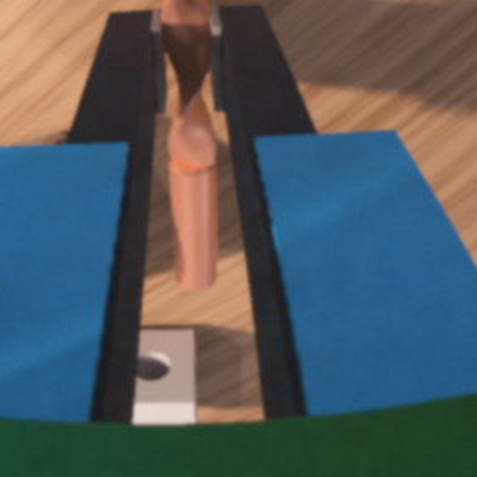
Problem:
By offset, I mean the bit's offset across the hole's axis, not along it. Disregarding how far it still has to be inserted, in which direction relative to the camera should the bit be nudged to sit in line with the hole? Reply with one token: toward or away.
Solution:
away

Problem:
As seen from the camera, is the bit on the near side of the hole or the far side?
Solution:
near

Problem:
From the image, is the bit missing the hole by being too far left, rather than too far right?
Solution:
No

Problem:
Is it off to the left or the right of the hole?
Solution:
right

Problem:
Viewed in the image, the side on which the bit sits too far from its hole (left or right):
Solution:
Right
